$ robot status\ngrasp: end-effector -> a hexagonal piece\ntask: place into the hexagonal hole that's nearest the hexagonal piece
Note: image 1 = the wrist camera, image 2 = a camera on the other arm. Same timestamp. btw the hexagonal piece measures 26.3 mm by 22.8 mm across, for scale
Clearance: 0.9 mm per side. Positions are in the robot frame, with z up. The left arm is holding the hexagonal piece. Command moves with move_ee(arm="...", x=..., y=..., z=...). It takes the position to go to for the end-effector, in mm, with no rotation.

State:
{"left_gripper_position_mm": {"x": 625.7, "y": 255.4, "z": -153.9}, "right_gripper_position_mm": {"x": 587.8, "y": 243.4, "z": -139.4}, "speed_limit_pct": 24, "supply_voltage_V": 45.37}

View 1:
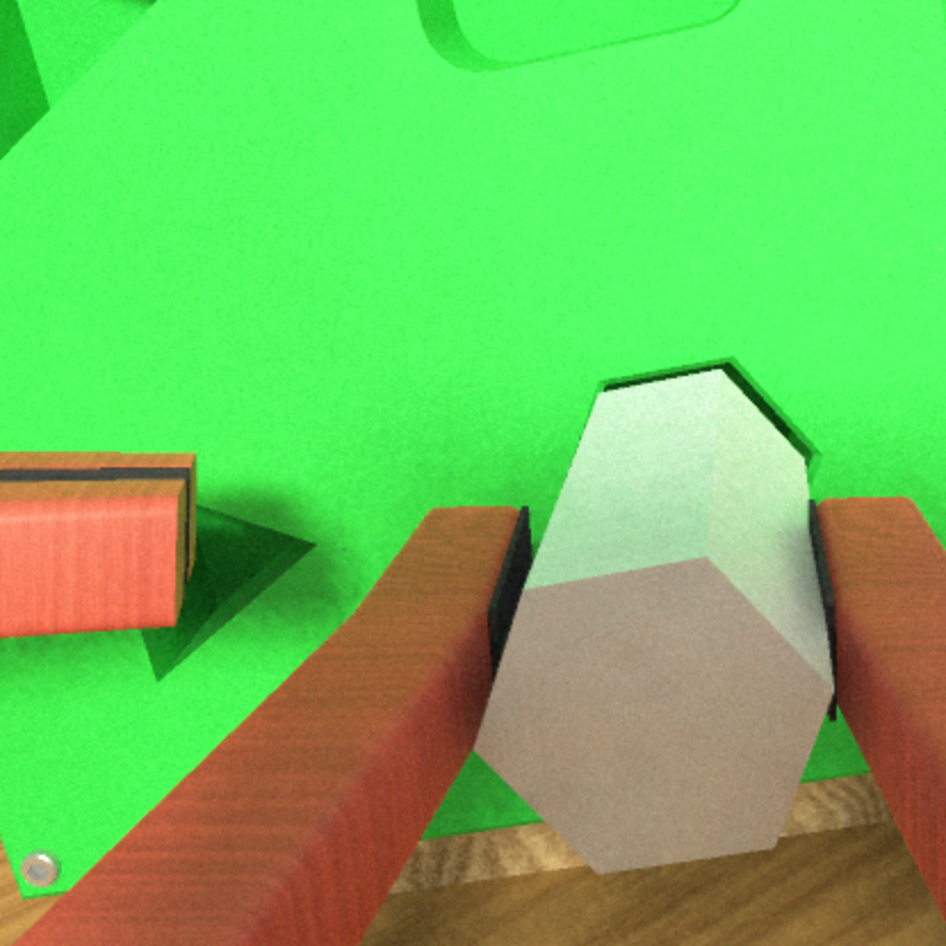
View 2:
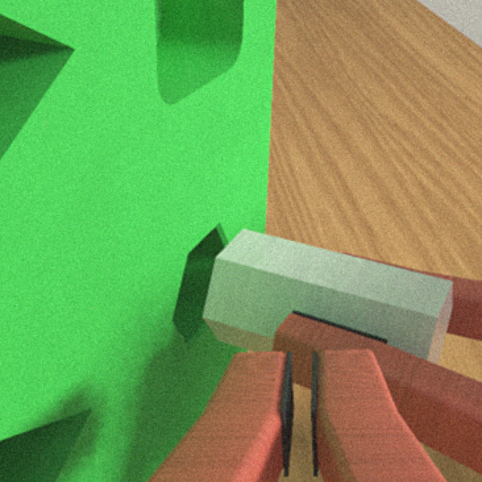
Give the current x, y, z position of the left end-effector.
{"x": 625.7, "y": 255.4, "z": -153.9}
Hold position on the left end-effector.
move_ee(arm="left", x=625.7, y=255.4, z=-153.9)
